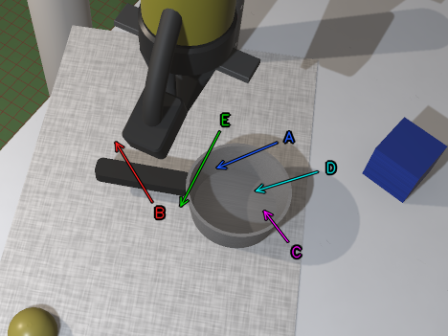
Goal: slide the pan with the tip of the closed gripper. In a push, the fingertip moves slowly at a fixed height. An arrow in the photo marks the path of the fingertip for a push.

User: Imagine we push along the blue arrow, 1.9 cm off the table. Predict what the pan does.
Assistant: It slides, and turns counterclockwise by about 25° (seen from above).
